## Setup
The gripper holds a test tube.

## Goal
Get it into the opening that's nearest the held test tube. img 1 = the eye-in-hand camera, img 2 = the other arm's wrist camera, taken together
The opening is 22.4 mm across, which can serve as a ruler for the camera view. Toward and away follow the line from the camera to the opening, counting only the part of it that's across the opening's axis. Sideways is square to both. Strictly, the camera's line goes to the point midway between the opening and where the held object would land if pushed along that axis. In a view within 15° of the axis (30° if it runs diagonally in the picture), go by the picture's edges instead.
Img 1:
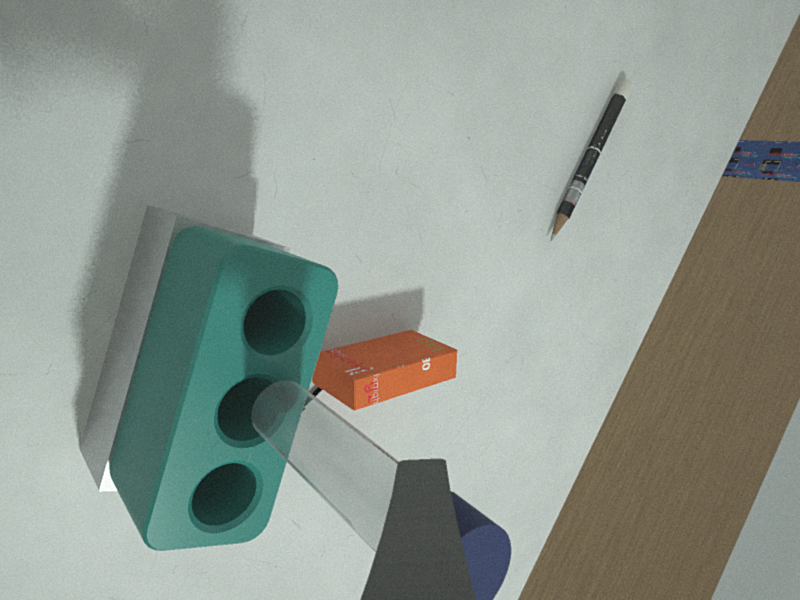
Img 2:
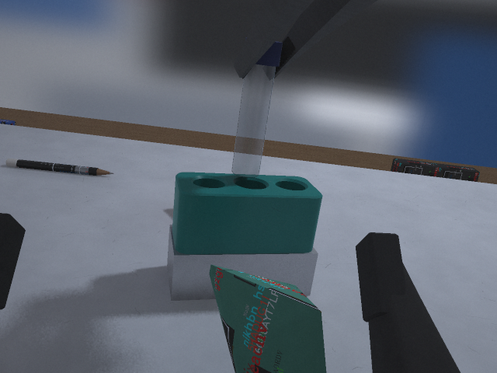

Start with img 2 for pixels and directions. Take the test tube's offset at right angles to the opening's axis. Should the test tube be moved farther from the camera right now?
No
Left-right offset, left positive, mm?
5 mm
